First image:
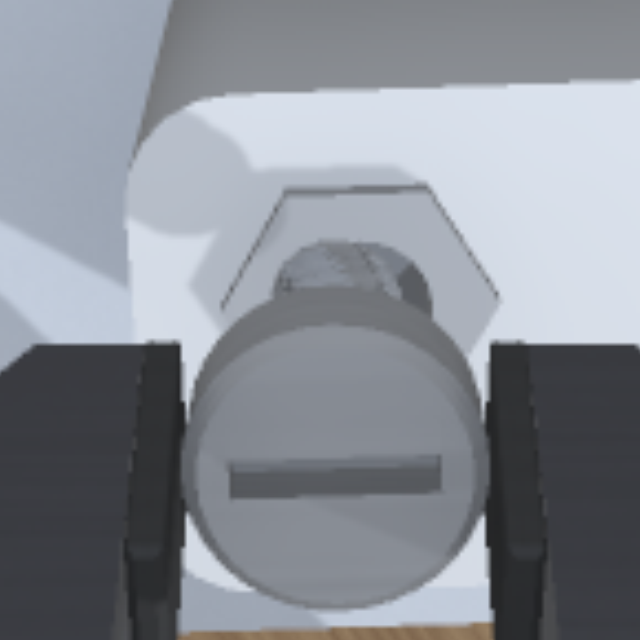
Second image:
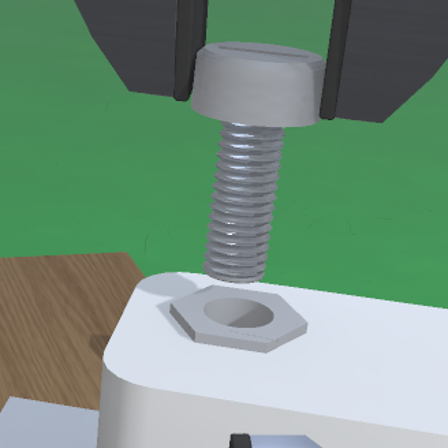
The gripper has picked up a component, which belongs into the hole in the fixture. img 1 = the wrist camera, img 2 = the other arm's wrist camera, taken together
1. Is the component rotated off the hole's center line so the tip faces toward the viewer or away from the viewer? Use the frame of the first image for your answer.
Away
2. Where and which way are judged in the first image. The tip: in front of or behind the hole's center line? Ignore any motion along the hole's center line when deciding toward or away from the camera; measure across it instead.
In front
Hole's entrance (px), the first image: (360, 308)
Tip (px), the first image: (335, 300)
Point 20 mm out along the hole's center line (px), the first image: (364, 452)
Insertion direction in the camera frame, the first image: [0.00, -0.37, 0.93]
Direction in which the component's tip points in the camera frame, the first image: [0.00, -0.31, 0.95]
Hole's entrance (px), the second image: (238, 312)
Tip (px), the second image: (233, 273)
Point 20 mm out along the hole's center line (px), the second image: (259, 157)
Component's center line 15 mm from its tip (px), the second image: (249, 155)
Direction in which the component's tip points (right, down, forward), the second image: [-0.07, 0.90, 0.43]
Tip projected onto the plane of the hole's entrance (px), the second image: (229, 303)
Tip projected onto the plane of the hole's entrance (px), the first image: (335, 274)
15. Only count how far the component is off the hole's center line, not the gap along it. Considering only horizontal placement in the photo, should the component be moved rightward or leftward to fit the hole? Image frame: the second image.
It should be moved rightward.
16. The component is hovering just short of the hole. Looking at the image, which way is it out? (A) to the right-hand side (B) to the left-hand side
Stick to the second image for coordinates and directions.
B
